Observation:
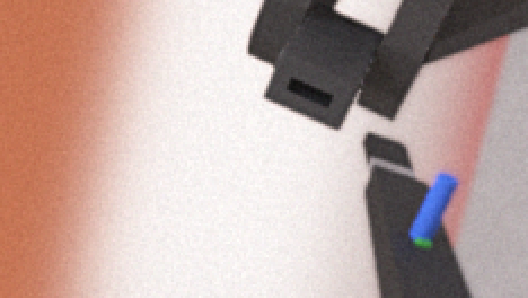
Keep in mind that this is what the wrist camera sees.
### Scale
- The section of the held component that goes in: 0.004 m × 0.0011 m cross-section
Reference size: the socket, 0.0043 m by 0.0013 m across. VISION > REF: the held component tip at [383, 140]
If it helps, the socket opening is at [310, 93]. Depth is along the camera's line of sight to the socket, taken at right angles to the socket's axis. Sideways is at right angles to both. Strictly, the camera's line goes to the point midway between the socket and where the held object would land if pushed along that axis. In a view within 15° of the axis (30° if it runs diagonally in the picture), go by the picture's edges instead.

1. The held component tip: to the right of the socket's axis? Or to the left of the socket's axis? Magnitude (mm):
right, 7.8 mm
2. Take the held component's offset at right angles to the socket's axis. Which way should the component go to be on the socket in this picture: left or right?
left
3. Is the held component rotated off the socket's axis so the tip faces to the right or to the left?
left
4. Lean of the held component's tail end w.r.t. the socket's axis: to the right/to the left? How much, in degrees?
right, 13°
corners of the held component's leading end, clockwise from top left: [369, 130], [400, 141], [397, 149], [365, 138]
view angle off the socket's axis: 17°
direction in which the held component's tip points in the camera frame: [-0.19, -0.39, 0.90]
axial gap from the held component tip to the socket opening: 5.2 mm
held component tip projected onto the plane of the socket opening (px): [388, 123]
